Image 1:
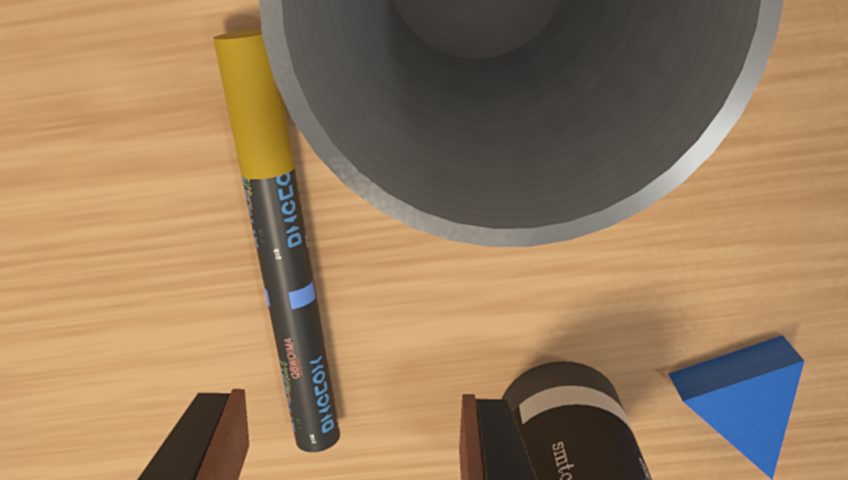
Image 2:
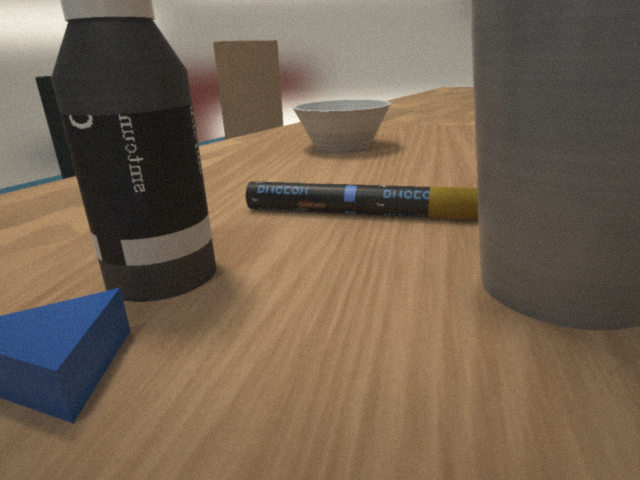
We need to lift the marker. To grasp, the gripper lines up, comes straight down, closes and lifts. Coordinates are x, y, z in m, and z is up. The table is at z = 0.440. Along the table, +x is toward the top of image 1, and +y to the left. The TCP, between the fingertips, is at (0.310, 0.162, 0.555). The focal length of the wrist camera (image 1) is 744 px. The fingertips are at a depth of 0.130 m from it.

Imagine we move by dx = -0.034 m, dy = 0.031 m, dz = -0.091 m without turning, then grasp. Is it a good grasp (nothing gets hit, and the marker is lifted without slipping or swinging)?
No.

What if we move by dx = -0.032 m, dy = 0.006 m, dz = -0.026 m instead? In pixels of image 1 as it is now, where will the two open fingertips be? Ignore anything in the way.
(258, 462) and (423, 466)

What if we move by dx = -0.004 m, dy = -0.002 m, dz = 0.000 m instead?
(262, 435) and (471, 440)
